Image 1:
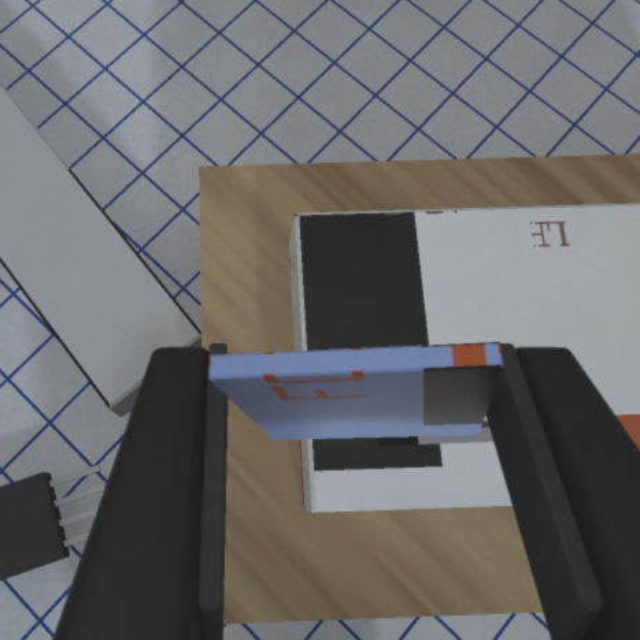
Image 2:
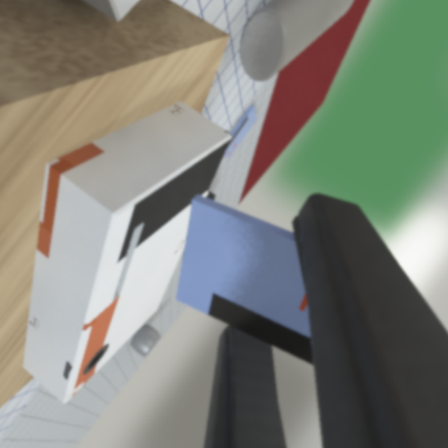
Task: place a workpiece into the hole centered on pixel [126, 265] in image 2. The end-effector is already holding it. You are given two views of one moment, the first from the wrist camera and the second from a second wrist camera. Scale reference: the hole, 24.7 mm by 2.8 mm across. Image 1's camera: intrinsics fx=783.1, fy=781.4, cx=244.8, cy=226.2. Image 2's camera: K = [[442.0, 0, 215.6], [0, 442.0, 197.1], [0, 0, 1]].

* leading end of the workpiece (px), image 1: [372, 428]
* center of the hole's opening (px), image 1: [470, 431]
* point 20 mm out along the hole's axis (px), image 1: [521, 416]
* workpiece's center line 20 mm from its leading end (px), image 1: [360, 392]
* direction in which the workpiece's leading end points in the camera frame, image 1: [0.20, 0.41, 0.89]
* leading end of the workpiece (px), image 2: [185, 250]
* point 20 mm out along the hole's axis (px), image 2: [202, 324]
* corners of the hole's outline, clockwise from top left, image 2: [134, 229], [144, 222], [119, 295], [111, 302]
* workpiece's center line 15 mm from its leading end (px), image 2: [260, 283]
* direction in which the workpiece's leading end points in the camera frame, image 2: [-0.90, -0.36, 0.27]
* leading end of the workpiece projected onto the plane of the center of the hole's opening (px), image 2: [141, 218]
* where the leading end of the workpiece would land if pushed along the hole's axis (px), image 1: [360, 435]
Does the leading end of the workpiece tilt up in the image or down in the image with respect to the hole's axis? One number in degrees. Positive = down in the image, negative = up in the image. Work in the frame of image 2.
12
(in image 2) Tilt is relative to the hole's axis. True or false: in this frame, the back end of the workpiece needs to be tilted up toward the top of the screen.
False
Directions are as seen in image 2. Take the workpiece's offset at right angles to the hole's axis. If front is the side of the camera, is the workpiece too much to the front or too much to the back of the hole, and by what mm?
Too much to the front, 11.3 mm.
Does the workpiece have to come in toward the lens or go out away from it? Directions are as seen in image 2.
out
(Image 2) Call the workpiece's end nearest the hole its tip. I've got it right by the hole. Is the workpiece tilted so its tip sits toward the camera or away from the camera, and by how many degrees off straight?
Tip away from the camera, 6°
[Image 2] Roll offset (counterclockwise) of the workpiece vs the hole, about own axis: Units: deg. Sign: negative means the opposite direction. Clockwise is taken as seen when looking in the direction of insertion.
-2
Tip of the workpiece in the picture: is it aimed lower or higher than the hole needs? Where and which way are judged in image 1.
lower
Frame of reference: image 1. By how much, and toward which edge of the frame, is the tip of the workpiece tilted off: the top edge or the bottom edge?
5° toward the bottom edge
